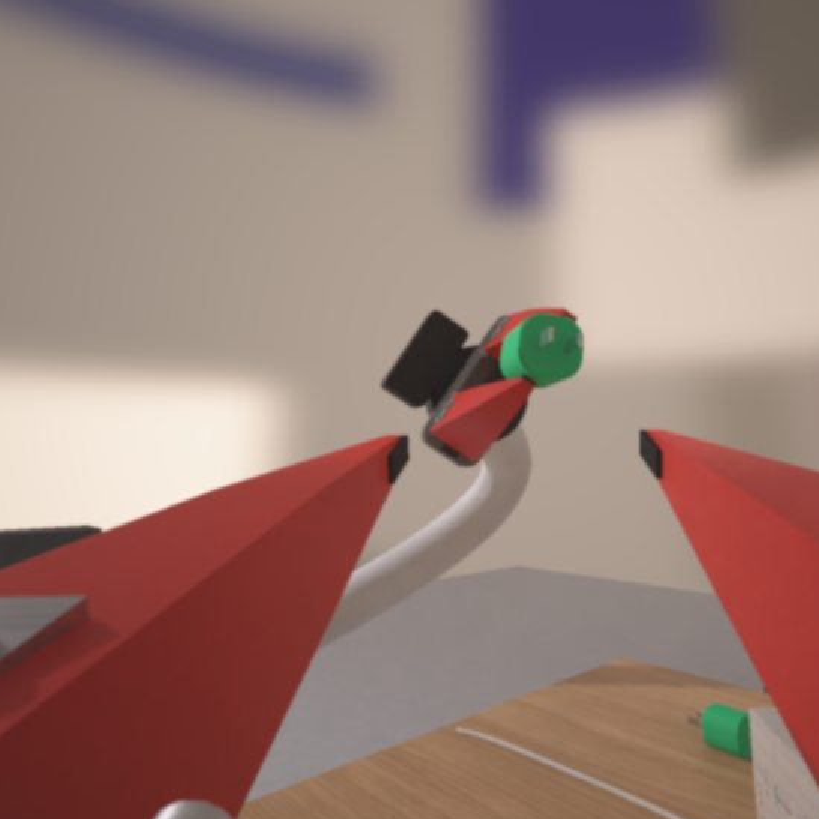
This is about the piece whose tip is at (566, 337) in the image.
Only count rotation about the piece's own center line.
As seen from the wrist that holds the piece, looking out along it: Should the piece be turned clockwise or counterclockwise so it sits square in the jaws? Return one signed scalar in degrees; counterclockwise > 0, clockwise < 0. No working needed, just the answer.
+26
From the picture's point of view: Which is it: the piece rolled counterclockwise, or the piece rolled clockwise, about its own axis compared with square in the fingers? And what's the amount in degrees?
26 degrees counterclockwise
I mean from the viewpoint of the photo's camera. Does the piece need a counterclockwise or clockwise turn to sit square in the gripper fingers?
Clockwise
